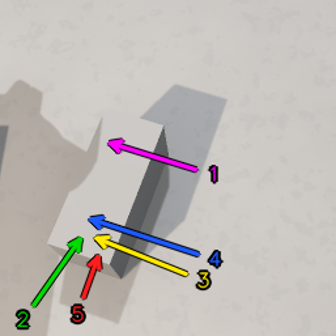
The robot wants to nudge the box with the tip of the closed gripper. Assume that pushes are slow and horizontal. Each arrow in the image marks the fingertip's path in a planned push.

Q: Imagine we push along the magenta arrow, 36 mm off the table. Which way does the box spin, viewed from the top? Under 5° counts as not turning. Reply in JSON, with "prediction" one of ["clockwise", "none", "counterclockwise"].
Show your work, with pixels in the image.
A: The push goes from (195, 169) to (110, 143).
In the image, it goes mostly left.
The center of mass is at (113, 195). Projected to the push's height, it's at (109, 186).
The push's line passes above the center of mass.
Pushing left, above the center of mass, turns it counterclockwise.
Answer: {"prediction": "counterclockwise"}
